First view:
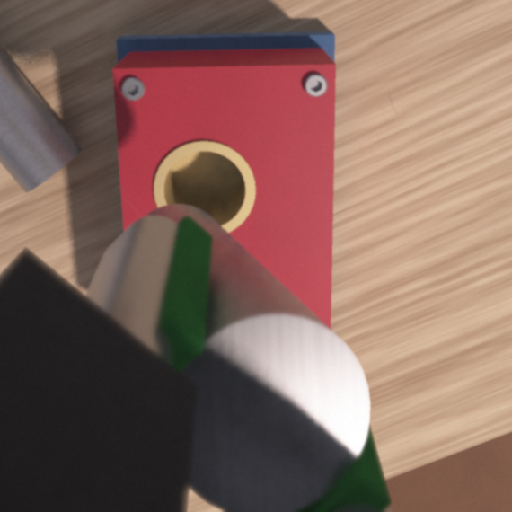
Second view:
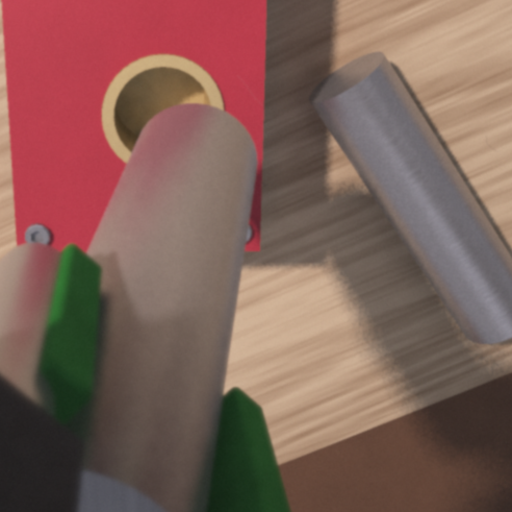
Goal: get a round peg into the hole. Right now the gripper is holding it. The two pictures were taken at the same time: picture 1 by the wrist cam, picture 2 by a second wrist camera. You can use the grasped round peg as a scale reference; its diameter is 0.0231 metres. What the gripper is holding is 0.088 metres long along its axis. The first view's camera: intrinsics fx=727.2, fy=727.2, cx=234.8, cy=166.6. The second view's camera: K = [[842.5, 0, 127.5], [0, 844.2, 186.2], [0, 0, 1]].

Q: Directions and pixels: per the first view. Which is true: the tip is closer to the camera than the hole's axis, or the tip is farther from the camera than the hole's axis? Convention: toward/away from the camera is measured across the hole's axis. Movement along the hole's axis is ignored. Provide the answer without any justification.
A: Farther
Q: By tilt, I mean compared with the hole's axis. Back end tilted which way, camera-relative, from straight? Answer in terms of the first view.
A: Toward the camera.
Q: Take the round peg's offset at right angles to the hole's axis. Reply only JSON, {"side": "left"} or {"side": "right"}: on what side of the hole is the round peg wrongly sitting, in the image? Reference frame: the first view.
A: {"side": "left"}
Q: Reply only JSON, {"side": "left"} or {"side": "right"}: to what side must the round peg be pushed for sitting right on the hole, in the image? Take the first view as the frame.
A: {"side": "right"}
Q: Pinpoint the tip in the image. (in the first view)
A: (177, 253)
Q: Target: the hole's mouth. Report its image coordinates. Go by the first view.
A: (204, 190)
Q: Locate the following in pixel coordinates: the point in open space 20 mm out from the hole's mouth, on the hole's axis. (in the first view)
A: (201, 215)
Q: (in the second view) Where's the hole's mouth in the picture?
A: (162, 115)
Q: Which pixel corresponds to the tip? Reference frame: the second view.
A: (195, 160)
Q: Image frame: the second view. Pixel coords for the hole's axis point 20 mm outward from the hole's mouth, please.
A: (166, 135)
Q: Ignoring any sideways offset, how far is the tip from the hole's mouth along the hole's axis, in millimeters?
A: 43 mm
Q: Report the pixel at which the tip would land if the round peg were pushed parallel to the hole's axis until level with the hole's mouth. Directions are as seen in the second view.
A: (181, 113)
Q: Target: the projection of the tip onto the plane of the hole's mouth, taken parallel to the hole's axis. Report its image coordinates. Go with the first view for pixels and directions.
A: (188, 192)
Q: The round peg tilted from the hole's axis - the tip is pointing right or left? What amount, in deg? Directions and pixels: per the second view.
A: Right, 11 deg
